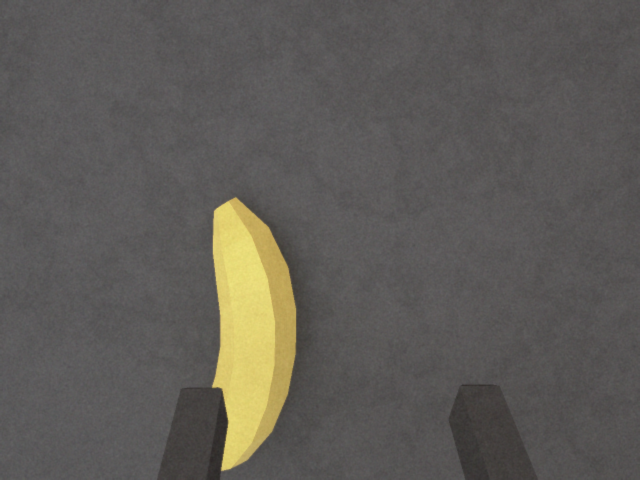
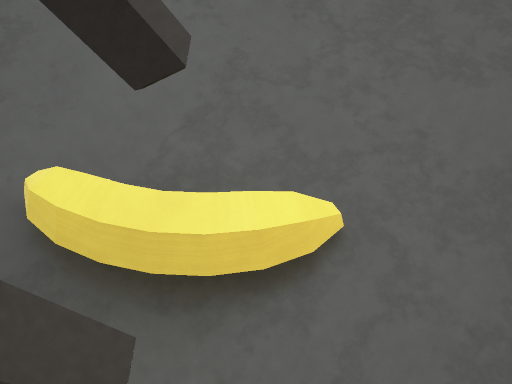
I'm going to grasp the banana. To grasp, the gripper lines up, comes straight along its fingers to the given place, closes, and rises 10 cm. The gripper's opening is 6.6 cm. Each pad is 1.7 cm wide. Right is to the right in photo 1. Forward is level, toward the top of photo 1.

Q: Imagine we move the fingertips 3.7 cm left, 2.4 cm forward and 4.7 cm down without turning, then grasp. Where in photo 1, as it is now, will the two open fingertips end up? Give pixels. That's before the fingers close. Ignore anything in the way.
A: [150, 284] and [321, 284]

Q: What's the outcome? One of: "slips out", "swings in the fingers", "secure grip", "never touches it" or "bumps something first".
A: never touches it

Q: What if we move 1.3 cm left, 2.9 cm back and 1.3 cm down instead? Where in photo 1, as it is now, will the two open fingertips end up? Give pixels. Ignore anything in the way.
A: [195, 468] and [397, 464]

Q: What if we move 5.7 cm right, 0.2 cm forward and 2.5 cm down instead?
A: [403, 359] and [588, 357]
